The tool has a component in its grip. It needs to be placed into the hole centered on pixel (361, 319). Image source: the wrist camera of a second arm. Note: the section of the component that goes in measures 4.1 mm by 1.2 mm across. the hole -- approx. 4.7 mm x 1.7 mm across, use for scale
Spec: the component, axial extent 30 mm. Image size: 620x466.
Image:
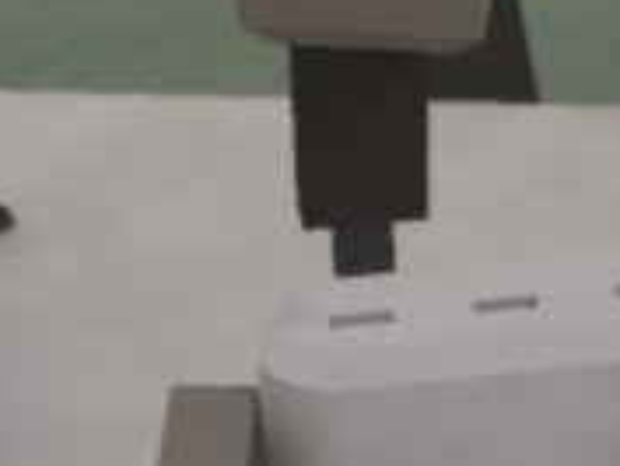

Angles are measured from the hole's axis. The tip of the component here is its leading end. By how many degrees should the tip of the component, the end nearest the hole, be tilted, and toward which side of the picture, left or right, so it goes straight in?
2° to the right
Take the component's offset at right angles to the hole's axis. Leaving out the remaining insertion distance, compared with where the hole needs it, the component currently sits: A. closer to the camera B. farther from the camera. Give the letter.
A
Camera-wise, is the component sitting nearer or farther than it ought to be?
nearer
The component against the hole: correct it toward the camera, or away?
away
